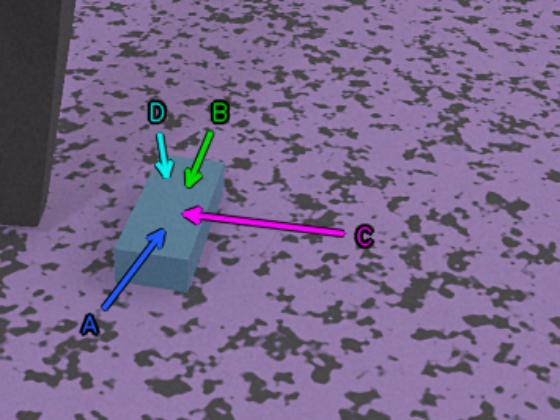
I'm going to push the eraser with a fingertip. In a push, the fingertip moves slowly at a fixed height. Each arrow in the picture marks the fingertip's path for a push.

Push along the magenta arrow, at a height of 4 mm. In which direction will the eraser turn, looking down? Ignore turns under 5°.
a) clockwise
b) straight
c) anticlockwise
c
